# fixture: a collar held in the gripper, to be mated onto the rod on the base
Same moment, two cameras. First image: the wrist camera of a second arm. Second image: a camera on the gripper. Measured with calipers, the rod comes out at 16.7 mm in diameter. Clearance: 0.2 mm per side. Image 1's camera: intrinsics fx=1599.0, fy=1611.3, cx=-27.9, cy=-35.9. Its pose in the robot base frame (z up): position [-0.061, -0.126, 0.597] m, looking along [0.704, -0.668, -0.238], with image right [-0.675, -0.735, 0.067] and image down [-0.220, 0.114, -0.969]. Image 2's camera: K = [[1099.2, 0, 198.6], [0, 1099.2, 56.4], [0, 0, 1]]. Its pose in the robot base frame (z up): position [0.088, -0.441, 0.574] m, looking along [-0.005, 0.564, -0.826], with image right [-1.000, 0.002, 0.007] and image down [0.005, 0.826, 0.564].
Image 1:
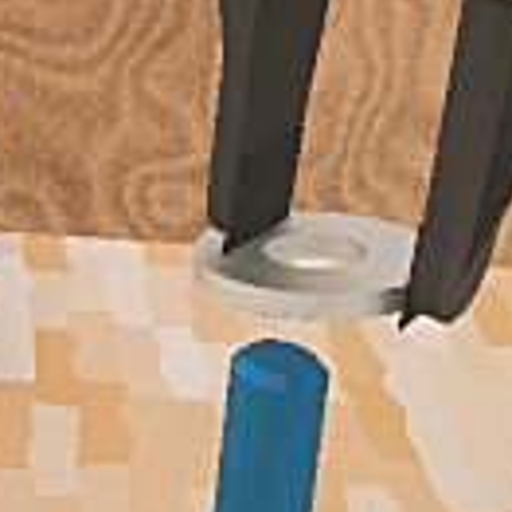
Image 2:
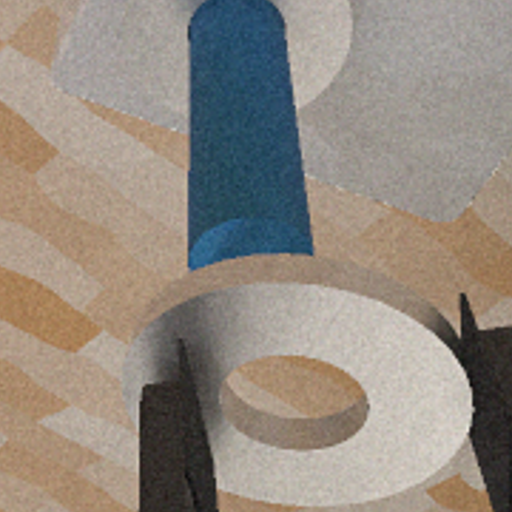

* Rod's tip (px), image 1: [281, 356]
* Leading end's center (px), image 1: [315, 275]
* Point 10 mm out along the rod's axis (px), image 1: [287, 302]
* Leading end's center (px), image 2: [295, 372]
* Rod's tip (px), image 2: [252, 275]
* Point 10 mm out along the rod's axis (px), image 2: [256, 335]
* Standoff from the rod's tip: 16 mm
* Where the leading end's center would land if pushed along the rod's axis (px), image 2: [285, 271]
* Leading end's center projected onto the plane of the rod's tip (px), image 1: [303, 365]
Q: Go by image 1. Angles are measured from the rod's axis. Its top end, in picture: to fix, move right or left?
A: right
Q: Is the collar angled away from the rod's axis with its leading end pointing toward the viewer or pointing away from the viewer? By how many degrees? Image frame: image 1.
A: Toward, 3°
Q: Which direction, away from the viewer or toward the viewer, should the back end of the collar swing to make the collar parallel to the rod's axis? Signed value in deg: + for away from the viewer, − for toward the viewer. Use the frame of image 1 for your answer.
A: -3
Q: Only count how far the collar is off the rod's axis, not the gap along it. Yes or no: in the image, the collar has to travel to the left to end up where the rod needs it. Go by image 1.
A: Yes
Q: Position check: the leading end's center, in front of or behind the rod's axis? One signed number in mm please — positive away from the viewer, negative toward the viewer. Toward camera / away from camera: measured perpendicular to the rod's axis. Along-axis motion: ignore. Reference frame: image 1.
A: -2
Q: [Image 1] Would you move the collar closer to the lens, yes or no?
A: No
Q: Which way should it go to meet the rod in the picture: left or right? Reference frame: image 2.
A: Left
